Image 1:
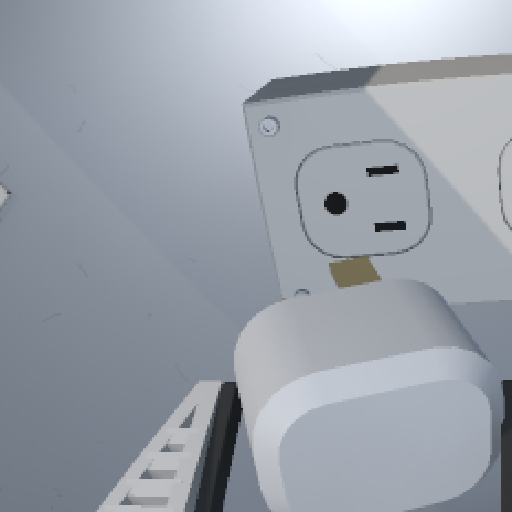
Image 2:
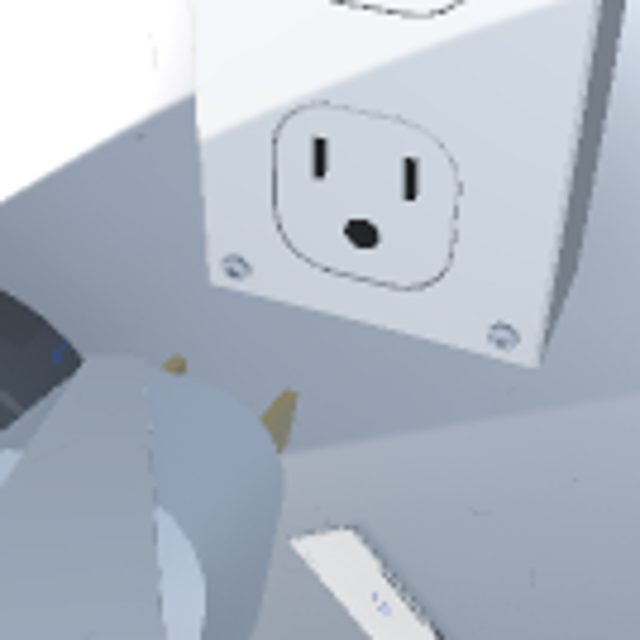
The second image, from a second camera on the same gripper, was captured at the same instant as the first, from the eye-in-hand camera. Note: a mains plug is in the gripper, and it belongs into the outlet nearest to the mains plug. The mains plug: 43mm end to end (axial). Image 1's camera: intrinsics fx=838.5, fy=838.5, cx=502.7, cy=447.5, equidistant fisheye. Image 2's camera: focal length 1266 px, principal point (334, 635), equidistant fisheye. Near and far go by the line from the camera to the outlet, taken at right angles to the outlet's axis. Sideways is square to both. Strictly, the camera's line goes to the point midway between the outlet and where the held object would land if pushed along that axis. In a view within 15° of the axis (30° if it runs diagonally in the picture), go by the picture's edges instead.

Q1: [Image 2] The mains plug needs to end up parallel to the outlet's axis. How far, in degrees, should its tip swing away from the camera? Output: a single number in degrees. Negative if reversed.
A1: -20.9
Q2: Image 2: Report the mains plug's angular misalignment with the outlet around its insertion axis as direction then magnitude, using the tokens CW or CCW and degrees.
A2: CW 4.1
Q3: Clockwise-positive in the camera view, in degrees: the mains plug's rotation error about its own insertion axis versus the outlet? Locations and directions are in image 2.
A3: 4.1°
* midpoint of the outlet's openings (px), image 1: (362, 200)
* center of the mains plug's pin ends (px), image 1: (321, 303)
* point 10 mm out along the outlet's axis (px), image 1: (355, 217)
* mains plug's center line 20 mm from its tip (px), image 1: (347, 363)
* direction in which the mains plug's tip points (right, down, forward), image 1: [-0.37, -0.57, 0.73]
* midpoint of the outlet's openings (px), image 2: (363, 199)
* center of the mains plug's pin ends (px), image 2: (224, 439)
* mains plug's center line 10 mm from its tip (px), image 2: (190, 478)
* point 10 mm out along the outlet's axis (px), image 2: (336, 241)
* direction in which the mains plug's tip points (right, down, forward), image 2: [0.28, -0.52, 0.81]
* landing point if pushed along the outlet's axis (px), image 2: (370, 201)
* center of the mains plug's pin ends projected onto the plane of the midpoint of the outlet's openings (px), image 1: (363, 205)
